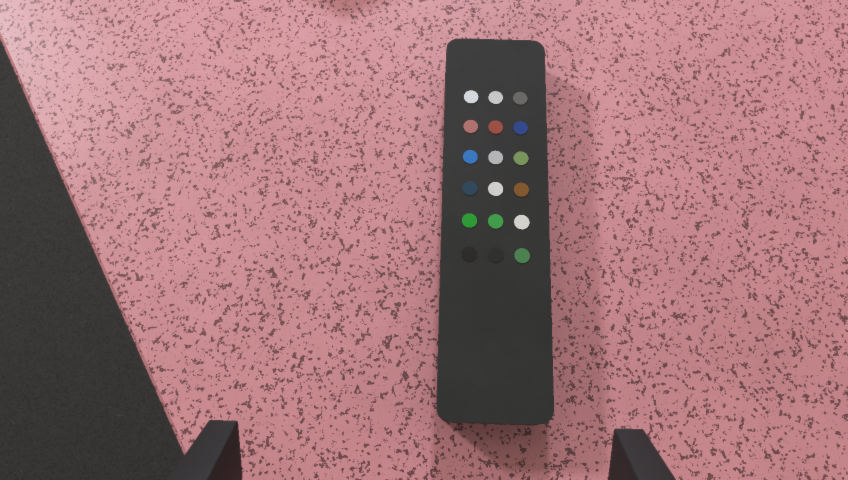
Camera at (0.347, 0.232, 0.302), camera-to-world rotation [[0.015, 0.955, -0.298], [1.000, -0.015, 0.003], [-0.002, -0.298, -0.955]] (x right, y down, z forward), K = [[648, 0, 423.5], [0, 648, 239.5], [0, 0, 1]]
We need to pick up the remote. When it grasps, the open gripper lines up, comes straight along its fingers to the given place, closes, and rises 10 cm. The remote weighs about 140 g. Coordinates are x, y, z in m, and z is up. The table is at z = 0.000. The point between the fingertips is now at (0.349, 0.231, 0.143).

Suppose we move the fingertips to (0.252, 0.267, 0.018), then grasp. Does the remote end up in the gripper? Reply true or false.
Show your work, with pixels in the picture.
Open fingertips: (404, 223) and (591, 227)
Their height above the table: 0.018 m
Way in: clear.
The fingers overlap it by 0.008 m from their tips.
Width at the pads: 0.048 m
Once gripped, the pads press on it head-on.
Weight: about 140 g
Center of mass: (493, 220)
The pads can hold that.
Answer: true

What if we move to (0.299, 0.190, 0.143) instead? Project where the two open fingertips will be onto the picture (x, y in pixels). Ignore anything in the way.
(91, 245) and (428, 251)

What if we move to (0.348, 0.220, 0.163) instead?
(158, 446) and (580, 455)

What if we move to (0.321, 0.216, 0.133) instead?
(199, 336) and (528, 343)

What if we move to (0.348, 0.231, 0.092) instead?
(286, 444) and (564, 450)

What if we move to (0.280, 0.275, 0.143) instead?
(422, 171) and (748, 176)

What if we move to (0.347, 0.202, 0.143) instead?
(115, 441) and (482, 449)

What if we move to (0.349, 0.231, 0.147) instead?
(236, 450) and (614, 458)
